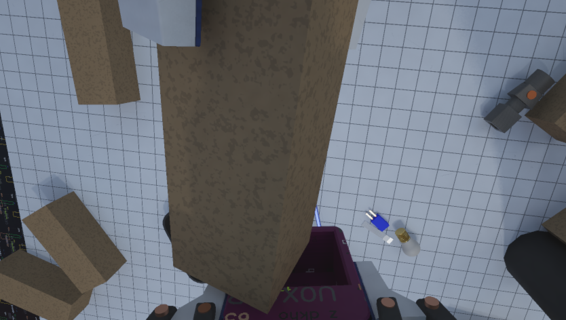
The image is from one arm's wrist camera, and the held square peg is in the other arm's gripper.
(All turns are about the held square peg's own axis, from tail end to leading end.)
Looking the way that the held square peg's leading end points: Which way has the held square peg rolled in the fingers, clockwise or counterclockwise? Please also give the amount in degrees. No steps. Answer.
Counterclockwise, 21.5°

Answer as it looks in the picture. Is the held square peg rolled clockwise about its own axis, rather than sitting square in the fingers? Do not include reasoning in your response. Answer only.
No

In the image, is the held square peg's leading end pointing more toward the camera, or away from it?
Away
